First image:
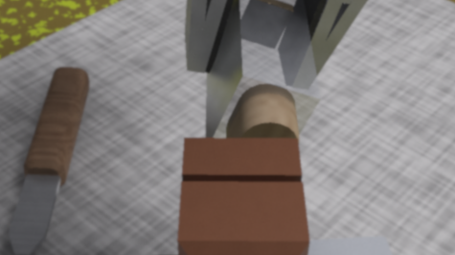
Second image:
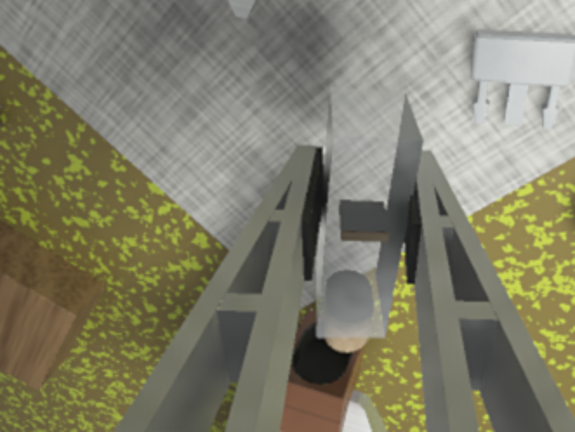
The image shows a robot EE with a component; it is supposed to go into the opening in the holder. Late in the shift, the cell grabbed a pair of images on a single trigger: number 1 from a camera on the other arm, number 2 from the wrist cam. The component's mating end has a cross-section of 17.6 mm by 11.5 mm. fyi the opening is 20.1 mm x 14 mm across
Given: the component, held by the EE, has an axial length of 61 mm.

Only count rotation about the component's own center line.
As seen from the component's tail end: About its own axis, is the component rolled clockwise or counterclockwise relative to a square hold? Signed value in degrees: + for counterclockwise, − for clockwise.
6.0
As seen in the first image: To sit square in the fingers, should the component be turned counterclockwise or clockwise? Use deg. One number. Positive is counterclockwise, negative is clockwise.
6.0
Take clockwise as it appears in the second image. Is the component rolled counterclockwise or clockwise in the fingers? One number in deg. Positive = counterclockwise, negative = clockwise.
6.0
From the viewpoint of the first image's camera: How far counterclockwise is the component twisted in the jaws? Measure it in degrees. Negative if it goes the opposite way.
-6.0
